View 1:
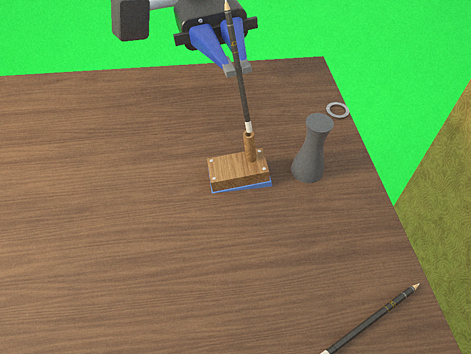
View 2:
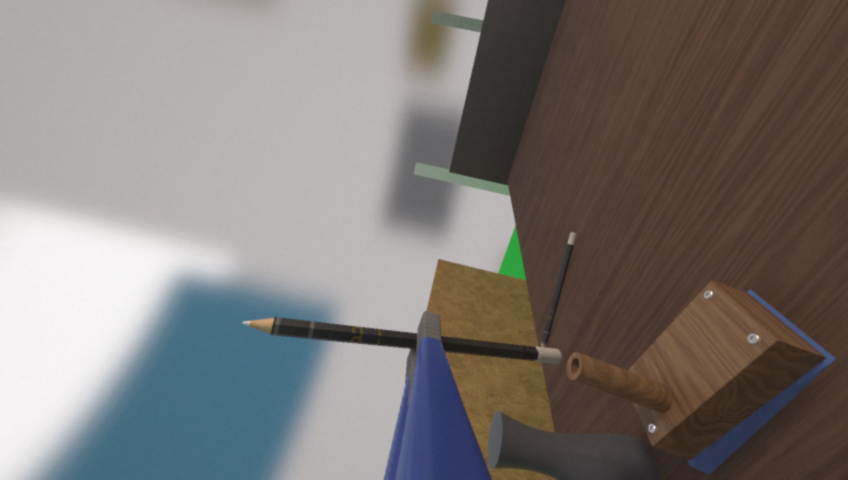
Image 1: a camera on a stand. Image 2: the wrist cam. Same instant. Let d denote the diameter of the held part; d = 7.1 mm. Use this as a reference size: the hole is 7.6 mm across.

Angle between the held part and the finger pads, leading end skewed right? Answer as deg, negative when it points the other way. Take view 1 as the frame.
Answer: 1
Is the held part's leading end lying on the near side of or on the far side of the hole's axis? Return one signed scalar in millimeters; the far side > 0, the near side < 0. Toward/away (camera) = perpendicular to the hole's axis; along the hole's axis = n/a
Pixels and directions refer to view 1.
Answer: -4.0
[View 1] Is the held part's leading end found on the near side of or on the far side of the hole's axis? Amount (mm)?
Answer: 4.0 mm to the near side
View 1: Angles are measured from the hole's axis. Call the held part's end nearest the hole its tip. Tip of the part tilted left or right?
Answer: Right
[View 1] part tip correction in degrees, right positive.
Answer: -4
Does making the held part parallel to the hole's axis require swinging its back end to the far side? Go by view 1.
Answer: no
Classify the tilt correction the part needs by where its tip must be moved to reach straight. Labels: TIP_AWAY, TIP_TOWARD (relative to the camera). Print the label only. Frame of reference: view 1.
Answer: TIP_AWAY
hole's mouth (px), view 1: x=248, y=133
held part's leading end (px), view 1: x=249, y=132
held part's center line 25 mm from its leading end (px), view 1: x=246, y=112
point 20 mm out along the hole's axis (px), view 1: x=247, y=121
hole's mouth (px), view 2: x=574, y=365
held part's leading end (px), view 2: x=557, y=356
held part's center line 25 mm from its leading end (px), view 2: x=516, y=351
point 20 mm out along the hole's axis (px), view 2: x=535, y=351
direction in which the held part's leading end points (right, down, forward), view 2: [0.93, 0.20, 0.31]
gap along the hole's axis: 7.0 mm
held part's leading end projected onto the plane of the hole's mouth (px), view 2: x=570, y=361
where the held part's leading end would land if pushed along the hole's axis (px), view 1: x=250, y=136
